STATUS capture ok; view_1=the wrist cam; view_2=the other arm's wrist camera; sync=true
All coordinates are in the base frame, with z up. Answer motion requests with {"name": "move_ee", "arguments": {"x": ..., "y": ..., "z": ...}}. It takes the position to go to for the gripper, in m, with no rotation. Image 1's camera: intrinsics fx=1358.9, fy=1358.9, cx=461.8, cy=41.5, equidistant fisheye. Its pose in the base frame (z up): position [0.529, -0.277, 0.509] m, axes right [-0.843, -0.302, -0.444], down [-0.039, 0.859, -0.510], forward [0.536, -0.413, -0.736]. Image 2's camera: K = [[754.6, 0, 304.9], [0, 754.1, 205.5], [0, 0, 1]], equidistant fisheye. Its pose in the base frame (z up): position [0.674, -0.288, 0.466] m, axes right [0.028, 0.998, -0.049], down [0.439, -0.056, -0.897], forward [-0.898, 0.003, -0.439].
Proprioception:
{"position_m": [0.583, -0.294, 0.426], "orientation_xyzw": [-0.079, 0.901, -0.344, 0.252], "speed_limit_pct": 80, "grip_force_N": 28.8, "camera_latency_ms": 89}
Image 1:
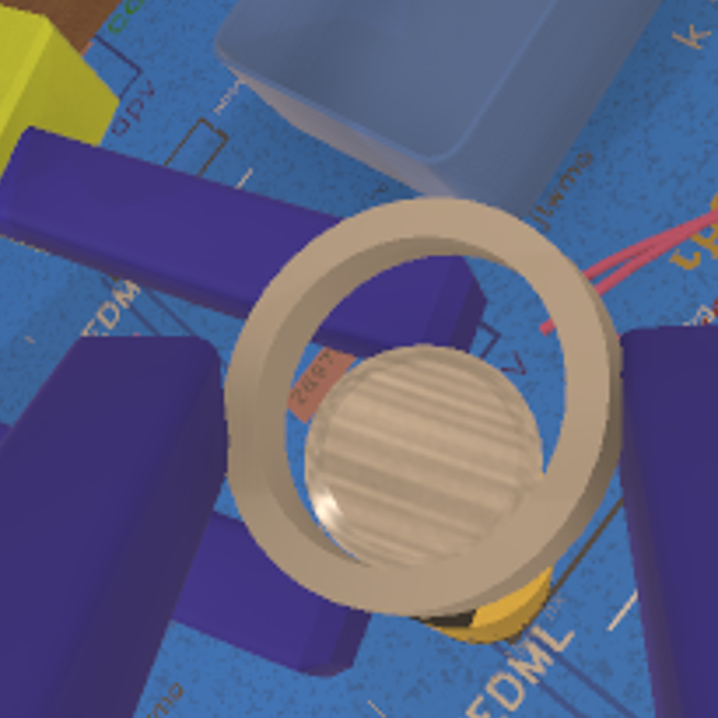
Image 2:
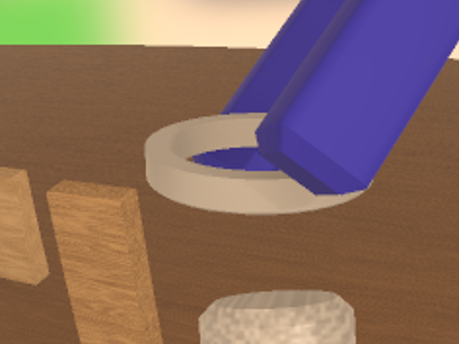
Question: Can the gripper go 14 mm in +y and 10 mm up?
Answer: {"name": "move_ee", "arguments": {"x": 0.583, "y": -0.280, "z": 0.436}}
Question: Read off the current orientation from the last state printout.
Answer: [-0.079, 0.901, -0.344, 0.252]
